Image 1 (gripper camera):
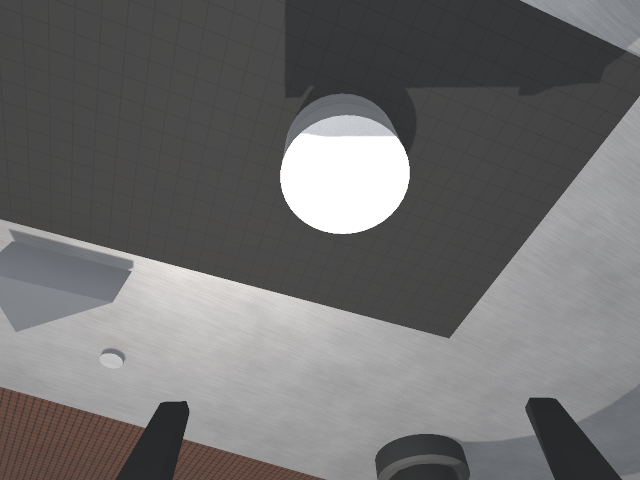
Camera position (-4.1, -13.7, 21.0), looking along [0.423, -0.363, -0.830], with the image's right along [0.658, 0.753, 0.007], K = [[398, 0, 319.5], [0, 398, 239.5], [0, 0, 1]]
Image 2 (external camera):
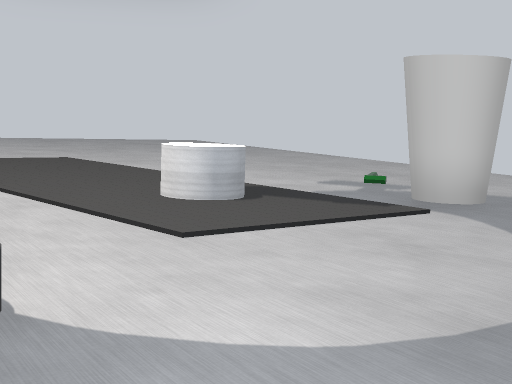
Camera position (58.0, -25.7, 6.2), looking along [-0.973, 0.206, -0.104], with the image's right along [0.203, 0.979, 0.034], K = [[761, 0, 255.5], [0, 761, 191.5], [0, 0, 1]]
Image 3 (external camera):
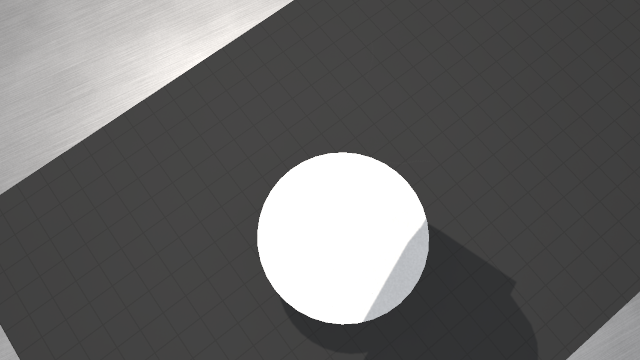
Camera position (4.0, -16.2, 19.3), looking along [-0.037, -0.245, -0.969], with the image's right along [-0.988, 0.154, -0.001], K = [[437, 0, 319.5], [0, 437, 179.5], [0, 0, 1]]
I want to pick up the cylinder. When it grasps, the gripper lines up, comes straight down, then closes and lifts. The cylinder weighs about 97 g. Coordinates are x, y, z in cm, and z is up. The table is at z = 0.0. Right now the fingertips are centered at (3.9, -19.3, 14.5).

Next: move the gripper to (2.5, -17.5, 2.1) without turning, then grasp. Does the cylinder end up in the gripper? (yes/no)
yes

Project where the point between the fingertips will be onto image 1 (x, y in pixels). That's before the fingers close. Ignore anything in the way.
(346, 154)

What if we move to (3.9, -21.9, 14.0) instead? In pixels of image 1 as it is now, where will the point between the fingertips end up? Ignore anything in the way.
(288, 422)

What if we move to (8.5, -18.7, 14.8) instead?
(467, 473)

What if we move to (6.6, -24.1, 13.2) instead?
(297, 457)

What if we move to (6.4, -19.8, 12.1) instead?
(385, 380)
